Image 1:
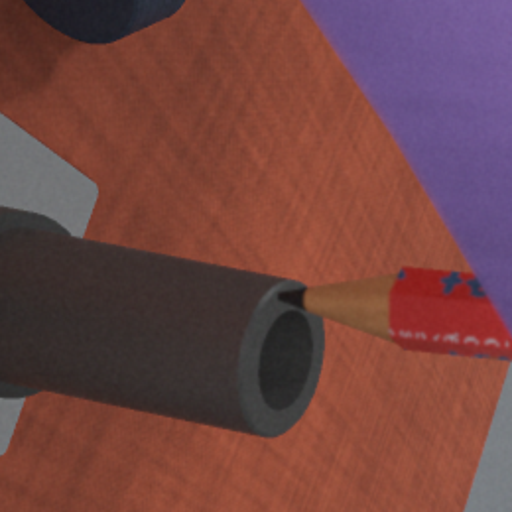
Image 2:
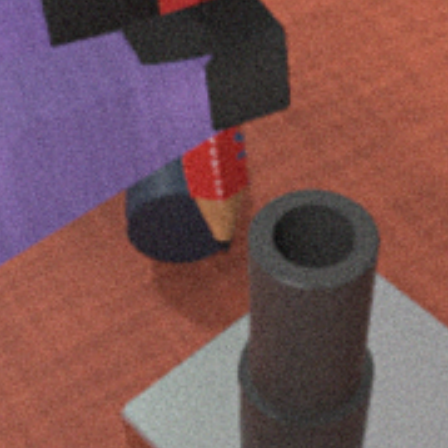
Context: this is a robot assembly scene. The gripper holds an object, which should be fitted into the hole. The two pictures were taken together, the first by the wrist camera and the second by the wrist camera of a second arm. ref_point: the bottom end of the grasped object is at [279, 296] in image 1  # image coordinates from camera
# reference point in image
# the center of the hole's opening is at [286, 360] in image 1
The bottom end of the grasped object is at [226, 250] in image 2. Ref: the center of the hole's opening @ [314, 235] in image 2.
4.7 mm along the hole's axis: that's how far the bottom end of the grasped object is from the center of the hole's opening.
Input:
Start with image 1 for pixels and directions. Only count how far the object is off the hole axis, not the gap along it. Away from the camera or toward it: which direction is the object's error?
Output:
Toward the camera.

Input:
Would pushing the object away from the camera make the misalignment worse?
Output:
No

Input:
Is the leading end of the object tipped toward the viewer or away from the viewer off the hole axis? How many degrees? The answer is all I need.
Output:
1° toward

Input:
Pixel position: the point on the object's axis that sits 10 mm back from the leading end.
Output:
[368, 305]

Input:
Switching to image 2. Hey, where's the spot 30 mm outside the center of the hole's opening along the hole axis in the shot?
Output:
[322, 86]

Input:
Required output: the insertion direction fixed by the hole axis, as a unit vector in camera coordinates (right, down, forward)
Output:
[0.01, 0.63, 0.78]

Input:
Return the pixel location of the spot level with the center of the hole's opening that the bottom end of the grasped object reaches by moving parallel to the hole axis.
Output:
[226, 271]

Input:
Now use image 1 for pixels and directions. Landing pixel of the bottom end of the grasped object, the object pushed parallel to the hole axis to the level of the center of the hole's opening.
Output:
[239, 288]

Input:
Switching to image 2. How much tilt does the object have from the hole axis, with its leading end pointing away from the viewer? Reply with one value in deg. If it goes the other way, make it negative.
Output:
-4

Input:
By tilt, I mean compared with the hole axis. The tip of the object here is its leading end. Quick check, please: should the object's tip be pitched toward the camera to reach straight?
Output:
No
